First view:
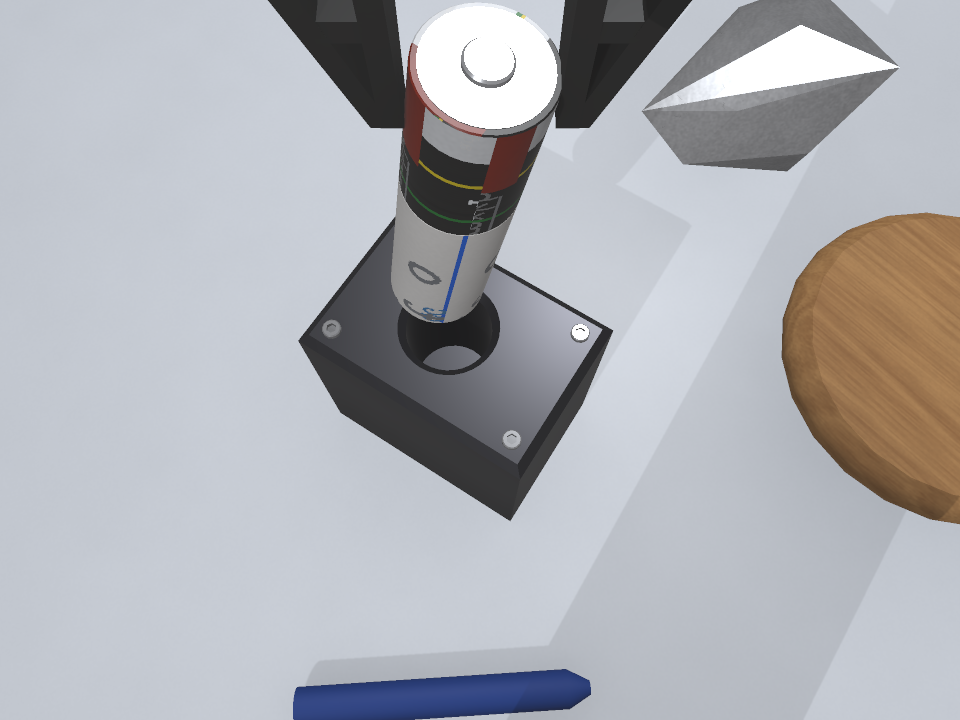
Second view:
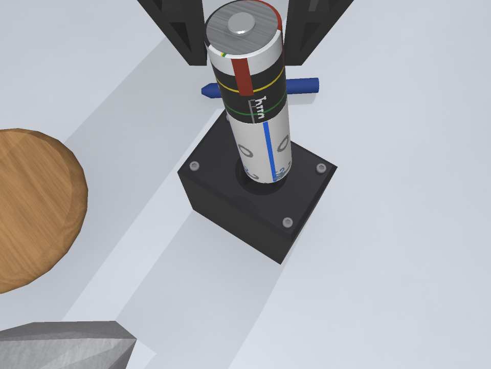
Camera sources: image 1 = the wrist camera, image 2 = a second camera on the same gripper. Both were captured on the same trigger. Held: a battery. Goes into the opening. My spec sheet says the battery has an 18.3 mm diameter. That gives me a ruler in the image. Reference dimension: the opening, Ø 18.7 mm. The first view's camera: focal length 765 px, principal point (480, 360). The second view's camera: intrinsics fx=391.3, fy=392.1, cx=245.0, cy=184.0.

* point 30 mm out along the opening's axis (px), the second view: (264, 136)
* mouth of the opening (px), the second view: (261, 170)
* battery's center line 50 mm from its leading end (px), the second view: (250, 71)
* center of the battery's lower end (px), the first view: (437, 279)
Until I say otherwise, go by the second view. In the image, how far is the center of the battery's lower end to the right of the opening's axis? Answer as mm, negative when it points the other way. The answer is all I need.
1.9
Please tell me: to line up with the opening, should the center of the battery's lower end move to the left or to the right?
left
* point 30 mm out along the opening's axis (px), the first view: (442, 259)
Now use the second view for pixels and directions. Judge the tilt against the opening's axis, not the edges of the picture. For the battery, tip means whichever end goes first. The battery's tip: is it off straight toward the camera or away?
Toward, by 3°.
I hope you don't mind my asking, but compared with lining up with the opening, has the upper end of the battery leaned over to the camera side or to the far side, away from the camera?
Far side
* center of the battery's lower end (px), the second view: (267, 161)
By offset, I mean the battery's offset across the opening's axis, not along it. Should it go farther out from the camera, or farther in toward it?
Farther out from the camera, 2.9 mm.
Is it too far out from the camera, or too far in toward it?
Too far in toward the camera, 2.9 mm.
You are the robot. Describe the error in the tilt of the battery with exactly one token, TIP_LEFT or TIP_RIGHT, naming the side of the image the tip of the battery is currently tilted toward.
TIP_RIGHT
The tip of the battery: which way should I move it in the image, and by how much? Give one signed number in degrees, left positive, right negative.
9°
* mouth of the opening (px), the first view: (448, 326)
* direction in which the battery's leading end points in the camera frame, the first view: [-0.14, 0.28, 0.95]
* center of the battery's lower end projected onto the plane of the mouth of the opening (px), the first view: (441, 313)
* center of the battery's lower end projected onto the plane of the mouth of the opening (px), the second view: (265, 177)
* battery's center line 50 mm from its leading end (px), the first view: (470, 138)
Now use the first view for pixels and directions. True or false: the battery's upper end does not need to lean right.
true
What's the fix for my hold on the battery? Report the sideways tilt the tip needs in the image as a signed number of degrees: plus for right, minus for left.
8°
